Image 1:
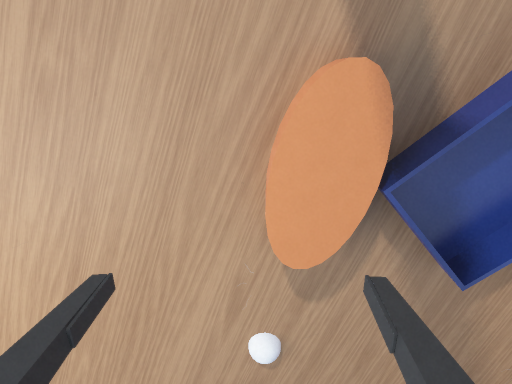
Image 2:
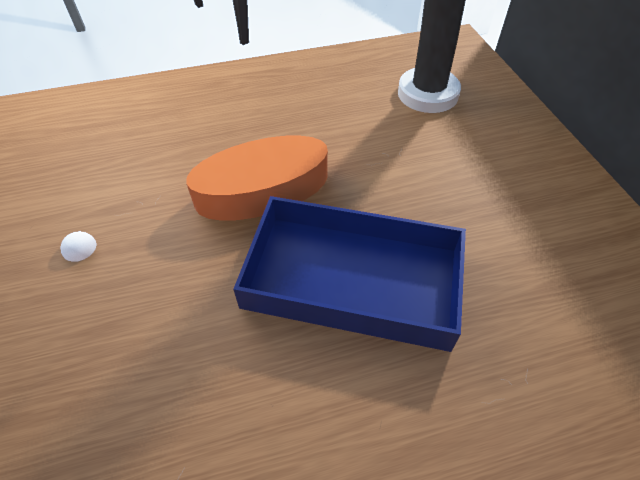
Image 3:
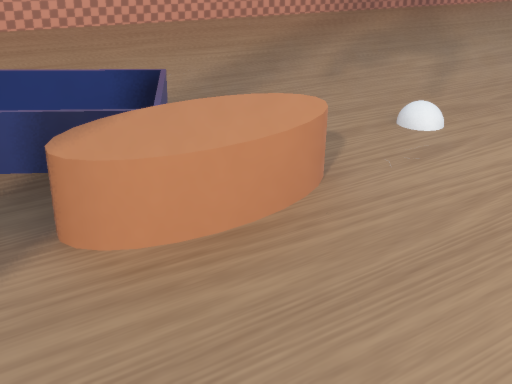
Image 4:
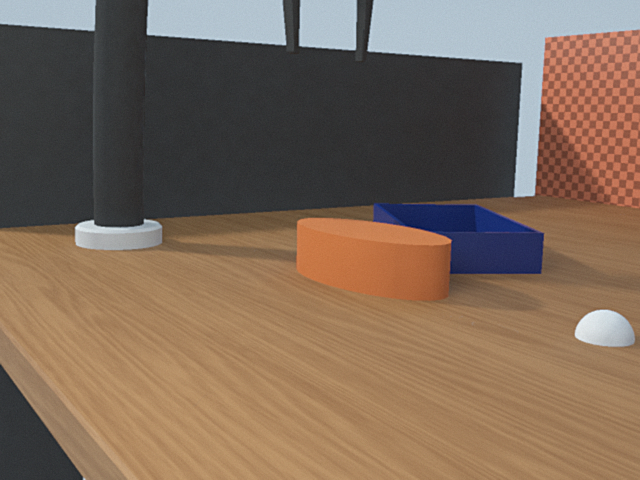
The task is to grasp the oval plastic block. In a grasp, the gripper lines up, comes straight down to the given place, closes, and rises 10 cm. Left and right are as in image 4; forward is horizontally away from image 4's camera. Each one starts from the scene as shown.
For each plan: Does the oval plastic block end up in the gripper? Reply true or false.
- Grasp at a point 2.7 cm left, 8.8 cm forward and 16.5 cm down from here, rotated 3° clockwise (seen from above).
false
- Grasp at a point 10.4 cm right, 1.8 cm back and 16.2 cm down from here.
false
